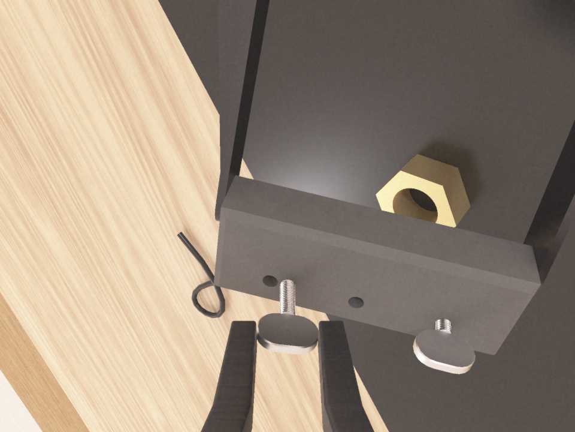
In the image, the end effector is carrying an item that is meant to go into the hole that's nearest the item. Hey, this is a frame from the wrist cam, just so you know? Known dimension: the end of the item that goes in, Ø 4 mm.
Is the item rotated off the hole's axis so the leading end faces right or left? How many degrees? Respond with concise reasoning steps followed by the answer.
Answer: Leading end at [287, 284]
20 mm back along its center line: [287, 341]
If it were straight, that would be at [271, 344]
The difference has a component of 14.4 px right
At about 4.23 px/mm, that's 14.4 / 4.23 = 3.4 mm
Its tail end leans asin(3.4 / 20) = 10° that way, so its leading end points left
Answer: 10° left

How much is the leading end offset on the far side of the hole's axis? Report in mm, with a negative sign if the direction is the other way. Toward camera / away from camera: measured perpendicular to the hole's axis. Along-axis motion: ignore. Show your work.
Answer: Leading end at [287, 284], hole at [270, 281]
Gap along the axis ≈ 0.5 mm
Pushed straight in, it lands at [287, 283]
Its miss has a component of 2.8 px towards the camera
Scale that way ≈ 2.59 px/mm
Offset = 2.8 / 2.59 = 1.1 mm
Answer: -1.1

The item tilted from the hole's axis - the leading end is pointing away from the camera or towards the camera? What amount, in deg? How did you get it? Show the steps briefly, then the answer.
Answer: Leading end at [287, 284]
20 mm back along its center line: [287, 341]
If it were straight, that would be at [271, 344]
The difference has a component of 5.5 px towards the camera
At about 2.63 px/mm, that's 5.5 / 2.63 = 2.1 mm
Its tail end leans asin(2.1 / 20) = 6° that way, so its leading end points away from the camera
Answer: 6° away
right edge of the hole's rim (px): [277, 283]
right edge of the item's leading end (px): [294, 285]
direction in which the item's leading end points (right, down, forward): [0.00, -0.57, 0.82]
